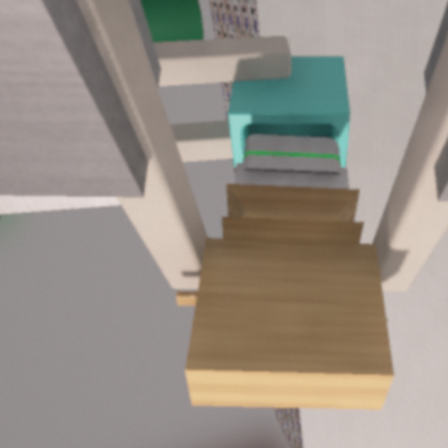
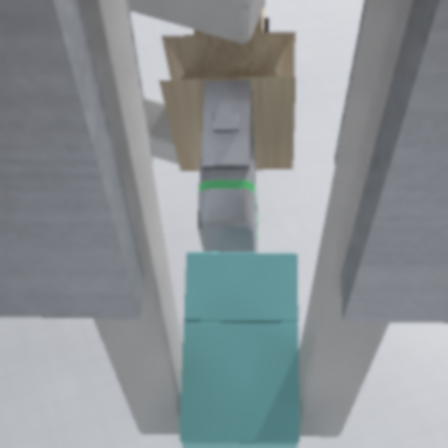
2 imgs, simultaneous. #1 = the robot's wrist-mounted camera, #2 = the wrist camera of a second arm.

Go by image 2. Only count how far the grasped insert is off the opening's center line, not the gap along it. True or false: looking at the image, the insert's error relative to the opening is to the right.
False
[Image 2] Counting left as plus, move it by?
-2.4 mm
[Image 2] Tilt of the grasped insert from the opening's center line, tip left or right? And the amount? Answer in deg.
0.0°
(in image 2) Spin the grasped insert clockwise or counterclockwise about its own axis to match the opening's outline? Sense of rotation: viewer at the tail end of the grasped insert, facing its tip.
Counterclockwise
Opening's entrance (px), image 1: (289, 142)
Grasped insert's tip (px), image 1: (291, 151)
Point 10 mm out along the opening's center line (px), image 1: (289, 164)
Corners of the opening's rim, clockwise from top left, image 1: (242, 125), (336, 125), (334, 158), (245, 158)
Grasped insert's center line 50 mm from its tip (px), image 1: (290, 298)
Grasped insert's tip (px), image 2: (229, 258)
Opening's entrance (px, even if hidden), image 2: (241, 293)
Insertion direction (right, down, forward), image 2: [-0.01, 0.96, -0.28]
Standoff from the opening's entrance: 7.6 mm
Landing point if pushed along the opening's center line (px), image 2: (229, 294)
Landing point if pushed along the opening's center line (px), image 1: (291, 134)
